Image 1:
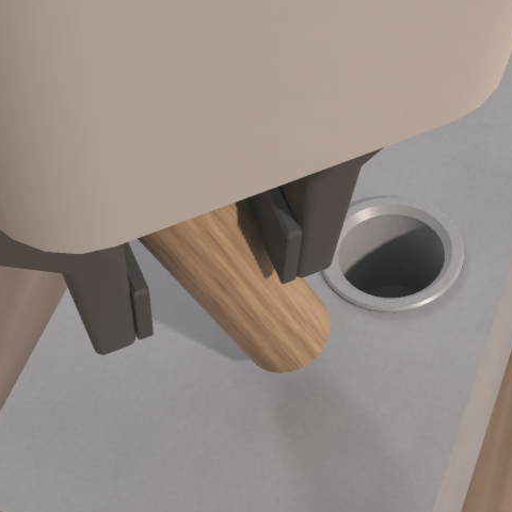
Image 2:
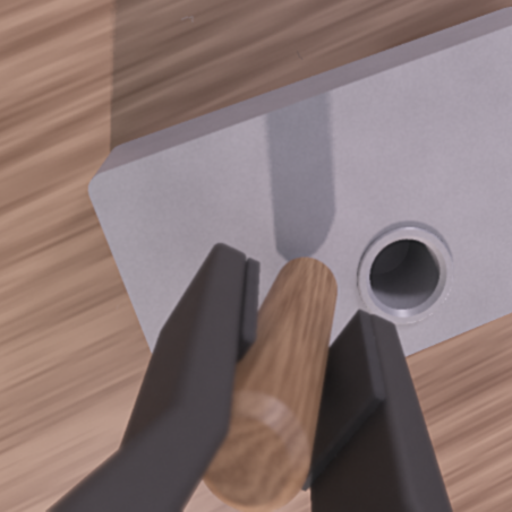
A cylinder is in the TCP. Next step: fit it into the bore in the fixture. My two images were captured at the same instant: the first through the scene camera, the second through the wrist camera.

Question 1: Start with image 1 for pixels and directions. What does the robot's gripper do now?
Tilt the cylinder's back end 17° right and 8° farther from the camera, pivoting on its leading end. Move the cylinder 16.9 mm right and 18.4 mm farther from the camera. Then push it straight in.
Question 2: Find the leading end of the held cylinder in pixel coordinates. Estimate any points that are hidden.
(292, 336)
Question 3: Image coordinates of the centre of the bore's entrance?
(391, 250)
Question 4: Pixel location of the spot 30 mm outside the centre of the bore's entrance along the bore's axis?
(387, 126)
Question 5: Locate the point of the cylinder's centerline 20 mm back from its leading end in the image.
(242, 279)
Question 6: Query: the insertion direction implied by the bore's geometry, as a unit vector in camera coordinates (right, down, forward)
[-0.01, 0.61, 0.79]
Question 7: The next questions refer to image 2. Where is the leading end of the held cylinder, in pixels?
(307, 286)
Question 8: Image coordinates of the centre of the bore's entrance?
(406, 276)
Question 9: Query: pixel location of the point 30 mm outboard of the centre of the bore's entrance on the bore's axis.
(465, 346)
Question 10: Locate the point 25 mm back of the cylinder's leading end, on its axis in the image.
(292, 329)
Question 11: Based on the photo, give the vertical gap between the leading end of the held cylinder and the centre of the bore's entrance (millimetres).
3.6
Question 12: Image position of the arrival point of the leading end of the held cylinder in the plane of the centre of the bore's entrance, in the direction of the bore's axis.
(304, 279)
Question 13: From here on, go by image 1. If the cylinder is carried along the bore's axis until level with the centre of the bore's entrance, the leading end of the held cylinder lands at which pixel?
(293, 349)
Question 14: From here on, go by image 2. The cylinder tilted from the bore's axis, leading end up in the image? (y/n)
No
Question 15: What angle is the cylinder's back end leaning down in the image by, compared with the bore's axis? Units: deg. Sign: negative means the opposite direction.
-8
